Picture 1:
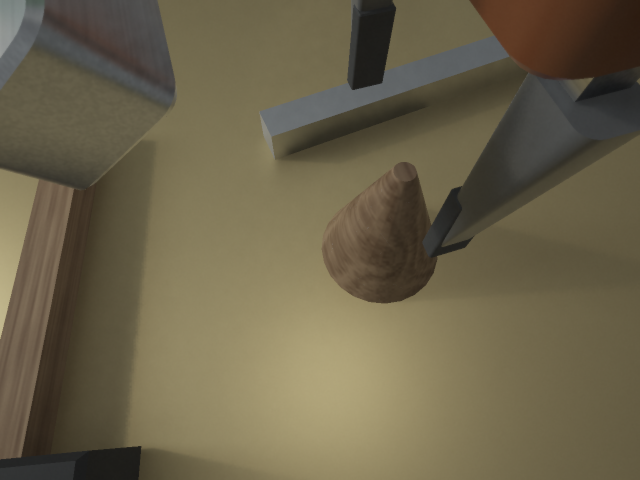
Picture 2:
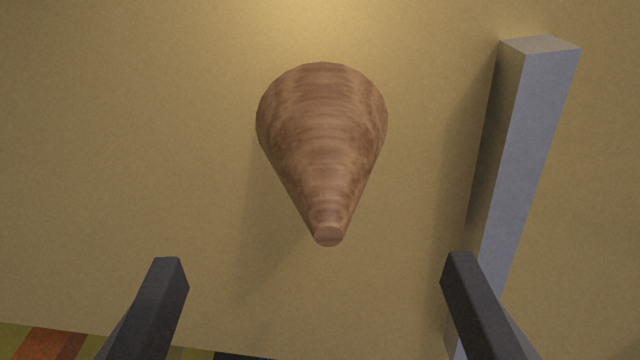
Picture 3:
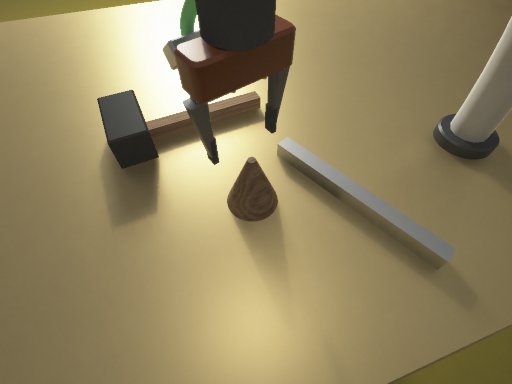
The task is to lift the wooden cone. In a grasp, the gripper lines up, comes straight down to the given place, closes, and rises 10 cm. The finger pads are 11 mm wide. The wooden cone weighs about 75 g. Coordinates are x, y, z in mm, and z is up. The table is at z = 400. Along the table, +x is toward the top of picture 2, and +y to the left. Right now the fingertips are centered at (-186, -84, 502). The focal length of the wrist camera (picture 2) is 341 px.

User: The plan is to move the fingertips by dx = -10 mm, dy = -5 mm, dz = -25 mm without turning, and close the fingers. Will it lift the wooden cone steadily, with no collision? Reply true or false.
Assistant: true
